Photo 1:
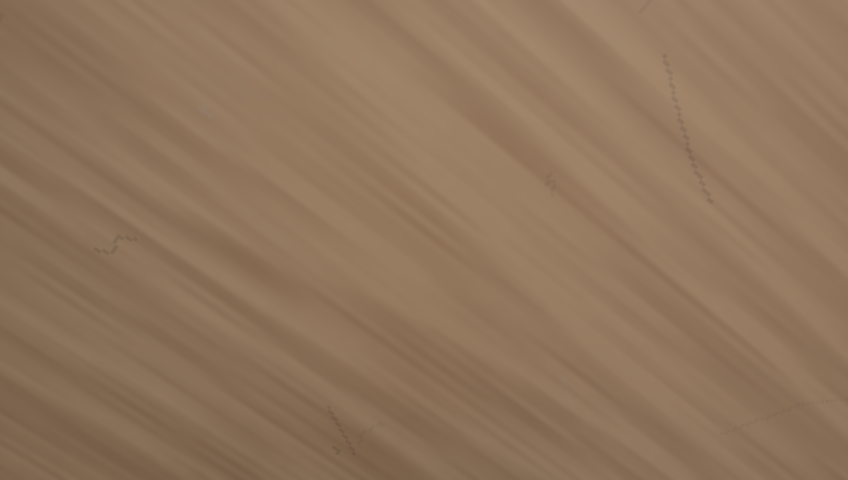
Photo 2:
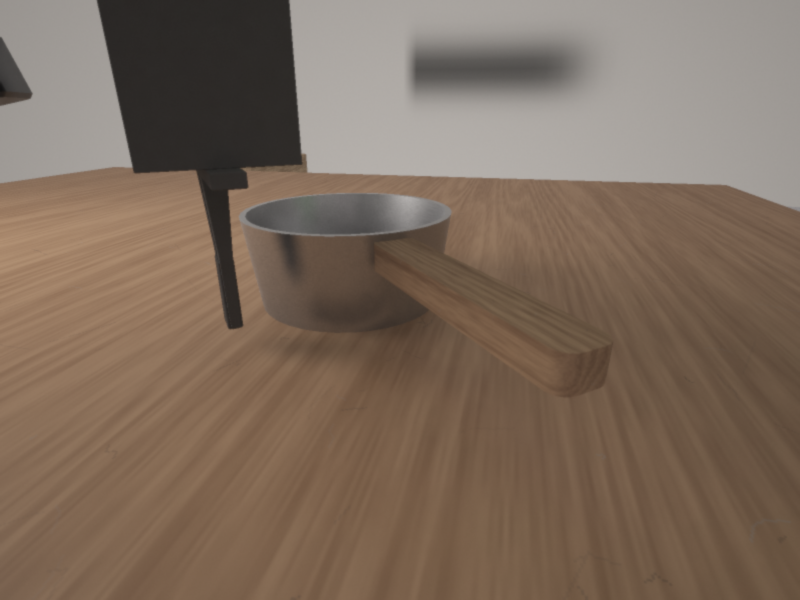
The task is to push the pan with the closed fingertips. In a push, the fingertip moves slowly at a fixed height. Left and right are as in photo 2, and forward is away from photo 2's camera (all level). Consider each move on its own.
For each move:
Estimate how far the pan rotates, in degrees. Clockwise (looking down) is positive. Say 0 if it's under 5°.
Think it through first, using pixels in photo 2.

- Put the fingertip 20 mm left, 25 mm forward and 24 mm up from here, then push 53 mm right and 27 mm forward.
Center of mass: (355, 267)
Path: (206, 262) to (313, 248)
Looking along the push, its line passes 1 mm right of the center of mass.
That leaves almost no lever to turn it.
Answer: 0

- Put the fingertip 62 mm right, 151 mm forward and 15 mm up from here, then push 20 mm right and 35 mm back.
Center of mass: (355, 267)
Path: (372, 223) to (397, 235)
Looking along the push, its line passes 48 mm left of the center of mass.
Pushing on the left turns it clockwise.
Answer: 17

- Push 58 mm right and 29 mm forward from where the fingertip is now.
Center of mass: (355, 267)
Path: (233, 322) to (354, 300)
Looking along the push, its line passes 32 mm right of the center of mass.
Pushing on the right turns it counterclockwise.
Answer: -17
